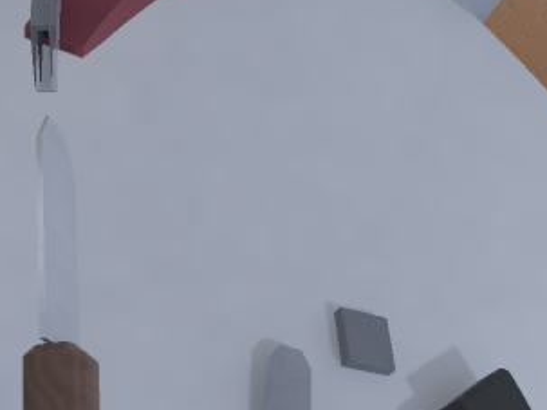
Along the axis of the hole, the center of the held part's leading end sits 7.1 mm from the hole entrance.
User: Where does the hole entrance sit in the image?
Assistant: (44, 62)

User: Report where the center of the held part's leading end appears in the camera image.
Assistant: (55, 127)

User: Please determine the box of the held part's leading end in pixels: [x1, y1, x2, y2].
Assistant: [46, 115, 65, 139]

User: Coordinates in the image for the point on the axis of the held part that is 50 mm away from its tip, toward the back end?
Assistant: (61, 343)

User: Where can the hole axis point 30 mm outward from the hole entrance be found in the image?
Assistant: (39, 189)

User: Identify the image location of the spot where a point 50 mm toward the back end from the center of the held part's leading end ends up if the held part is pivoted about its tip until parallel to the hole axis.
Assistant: (48, 346)

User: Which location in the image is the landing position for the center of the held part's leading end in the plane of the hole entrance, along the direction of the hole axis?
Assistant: (56, 101)

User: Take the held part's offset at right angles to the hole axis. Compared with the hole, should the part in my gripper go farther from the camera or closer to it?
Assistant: It should go closer to the camera.

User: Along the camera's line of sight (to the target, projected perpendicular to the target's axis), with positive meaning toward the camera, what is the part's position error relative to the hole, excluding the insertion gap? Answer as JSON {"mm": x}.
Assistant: {"mm": -15.3}

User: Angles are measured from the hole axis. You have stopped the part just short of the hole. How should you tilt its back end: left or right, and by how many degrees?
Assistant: Left, 2.7°

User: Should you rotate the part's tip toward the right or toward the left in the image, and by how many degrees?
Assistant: Toward the right, 2.7°

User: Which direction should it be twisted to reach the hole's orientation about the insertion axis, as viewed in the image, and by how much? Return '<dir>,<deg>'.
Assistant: clockwise,19.6

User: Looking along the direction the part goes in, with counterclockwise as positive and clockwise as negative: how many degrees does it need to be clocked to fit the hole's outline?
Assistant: -19.6°

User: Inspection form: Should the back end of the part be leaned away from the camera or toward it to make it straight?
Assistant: The back end should be leaned 3.2° away from the camera.

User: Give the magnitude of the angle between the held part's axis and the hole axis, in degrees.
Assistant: 4.2°
